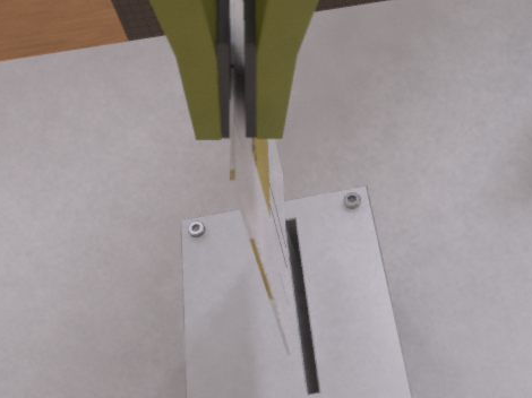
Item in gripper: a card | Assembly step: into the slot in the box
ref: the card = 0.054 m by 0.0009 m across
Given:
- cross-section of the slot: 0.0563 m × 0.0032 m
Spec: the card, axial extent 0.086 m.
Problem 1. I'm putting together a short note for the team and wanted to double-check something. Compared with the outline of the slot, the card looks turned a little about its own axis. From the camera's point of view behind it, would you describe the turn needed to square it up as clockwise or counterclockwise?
Counterclockwise
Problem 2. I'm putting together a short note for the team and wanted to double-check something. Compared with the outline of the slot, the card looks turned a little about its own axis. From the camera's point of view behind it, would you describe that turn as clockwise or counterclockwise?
Clockwise
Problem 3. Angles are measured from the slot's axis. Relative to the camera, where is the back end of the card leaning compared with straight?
Toward the camera
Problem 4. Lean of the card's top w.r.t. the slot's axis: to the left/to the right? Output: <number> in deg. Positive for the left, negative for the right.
-1.5
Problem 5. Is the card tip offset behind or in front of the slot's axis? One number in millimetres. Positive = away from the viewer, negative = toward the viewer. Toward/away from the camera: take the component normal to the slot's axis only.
3
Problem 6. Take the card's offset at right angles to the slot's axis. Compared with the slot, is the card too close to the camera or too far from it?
Too far
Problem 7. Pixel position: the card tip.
(285, 259)
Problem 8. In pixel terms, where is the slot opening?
(300, 299)
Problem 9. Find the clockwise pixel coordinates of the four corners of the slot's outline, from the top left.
(285, 220), (295, 218), (319, 391), (307, 393)
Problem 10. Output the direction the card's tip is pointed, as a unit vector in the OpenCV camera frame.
[0.16, 0.58, 0.80]
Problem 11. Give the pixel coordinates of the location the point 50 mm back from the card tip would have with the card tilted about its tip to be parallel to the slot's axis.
(248, 146)
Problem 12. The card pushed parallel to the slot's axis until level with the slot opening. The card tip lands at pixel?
(296, 292)
